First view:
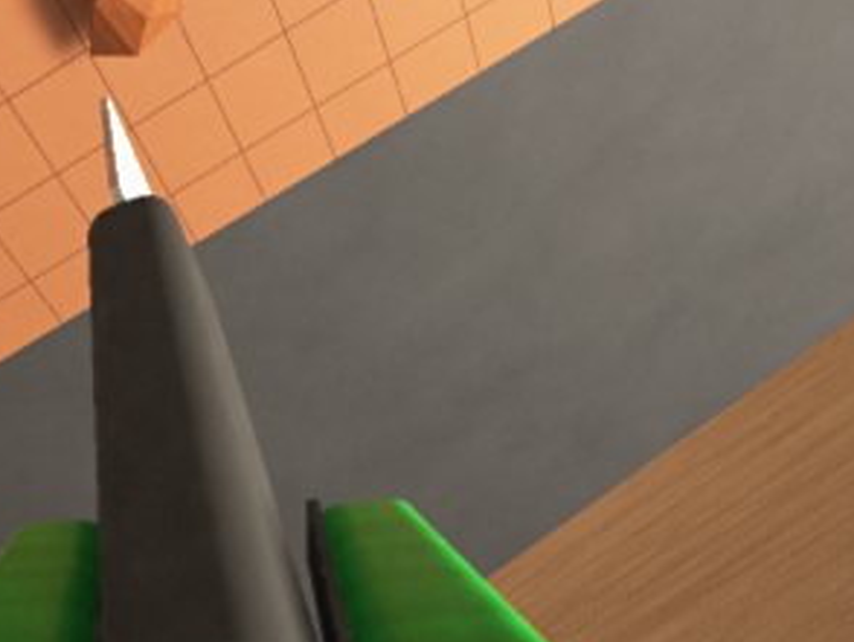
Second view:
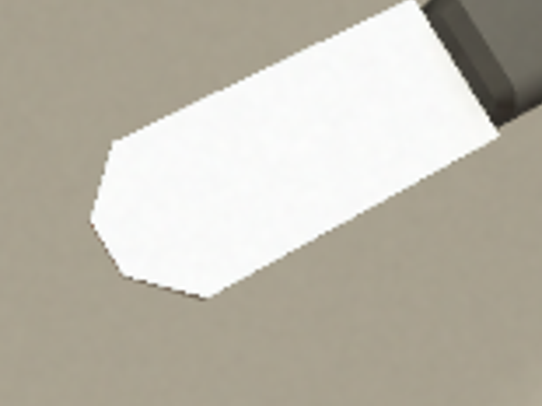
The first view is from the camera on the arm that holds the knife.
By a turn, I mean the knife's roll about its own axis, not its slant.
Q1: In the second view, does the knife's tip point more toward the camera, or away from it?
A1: toward
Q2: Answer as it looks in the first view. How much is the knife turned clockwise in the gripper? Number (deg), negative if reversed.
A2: -19
